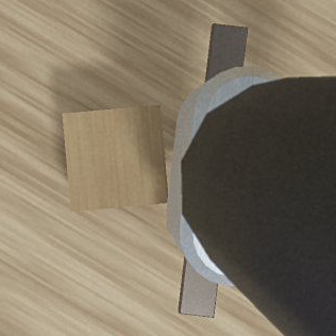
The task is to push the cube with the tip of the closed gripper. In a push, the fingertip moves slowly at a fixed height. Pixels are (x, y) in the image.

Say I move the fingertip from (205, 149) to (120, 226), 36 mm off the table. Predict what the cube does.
It slides, and turns clockwise by about 40° (seen from above).
